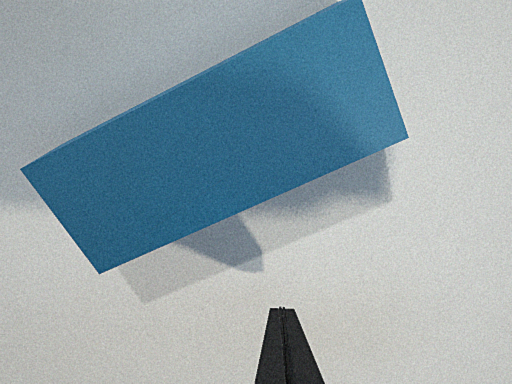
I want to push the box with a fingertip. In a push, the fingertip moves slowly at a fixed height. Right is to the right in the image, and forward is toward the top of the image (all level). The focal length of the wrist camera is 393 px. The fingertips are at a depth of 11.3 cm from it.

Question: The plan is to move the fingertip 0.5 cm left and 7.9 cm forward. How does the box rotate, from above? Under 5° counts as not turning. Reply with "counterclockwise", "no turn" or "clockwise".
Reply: counterclockwise

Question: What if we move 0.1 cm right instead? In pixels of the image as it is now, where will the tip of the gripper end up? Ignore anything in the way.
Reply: (284, 315)
